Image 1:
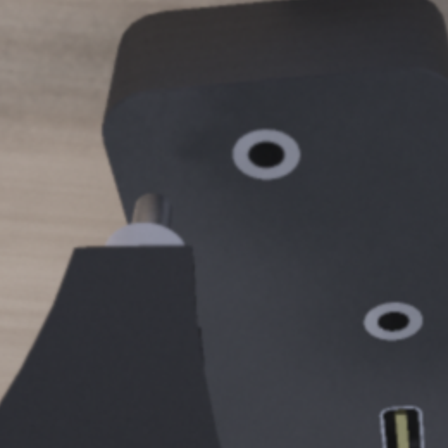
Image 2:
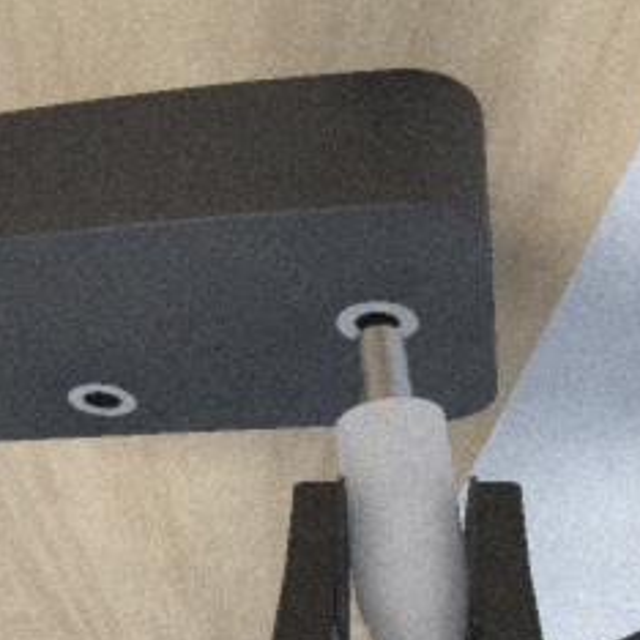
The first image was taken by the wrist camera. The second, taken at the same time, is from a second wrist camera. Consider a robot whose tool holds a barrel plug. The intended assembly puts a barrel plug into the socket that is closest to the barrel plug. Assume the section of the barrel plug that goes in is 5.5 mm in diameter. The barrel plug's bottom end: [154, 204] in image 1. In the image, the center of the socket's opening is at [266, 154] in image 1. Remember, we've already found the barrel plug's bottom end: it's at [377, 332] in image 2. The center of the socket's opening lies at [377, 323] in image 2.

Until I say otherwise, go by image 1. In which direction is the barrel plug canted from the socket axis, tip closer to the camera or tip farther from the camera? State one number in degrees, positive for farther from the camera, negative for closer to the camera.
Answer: 8
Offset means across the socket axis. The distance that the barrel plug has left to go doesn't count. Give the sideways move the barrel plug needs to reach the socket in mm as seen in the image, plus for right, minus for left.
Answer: +16.3 mm
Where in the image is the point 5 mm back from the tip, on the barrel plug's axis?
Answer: [150, 226]
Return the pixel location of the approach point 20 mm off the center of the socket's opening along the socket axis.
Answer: [264, 254]
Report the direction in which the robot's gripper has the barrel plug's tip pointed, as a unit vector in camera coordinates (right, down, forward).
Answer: [0.00, -0.48, 0.88]
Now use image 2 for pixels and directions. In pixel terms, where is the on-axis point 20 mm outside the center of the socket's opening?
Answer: [375, 468]
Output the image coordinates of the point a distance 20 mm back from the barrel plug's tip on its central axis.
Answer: [400, 501]
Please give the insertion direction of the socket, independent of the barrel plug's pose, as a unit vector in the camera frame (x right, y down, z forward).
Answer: [0.00, -0.93, 0.38]
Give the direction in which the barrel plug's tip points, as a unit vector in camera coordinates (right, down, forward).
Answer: [-0.13, -0.92, 0.38]
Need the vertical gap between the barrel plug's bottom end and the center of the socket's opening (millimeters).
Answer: 10.7
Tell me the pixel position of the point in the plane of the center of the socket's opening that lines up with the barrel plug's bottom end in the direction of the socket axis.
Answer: [378, 251]
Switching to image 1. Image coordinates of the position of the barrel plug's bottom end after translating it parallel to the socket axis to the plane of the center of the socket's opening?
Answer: [161, 154]
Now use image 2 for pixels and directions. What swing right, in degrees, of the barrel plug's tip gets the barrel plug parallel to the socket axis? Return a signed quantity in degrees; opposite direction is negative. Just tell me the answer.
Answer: 8
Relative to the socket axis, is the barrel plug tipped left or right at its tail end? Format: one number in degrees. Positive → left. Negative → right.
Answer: -8
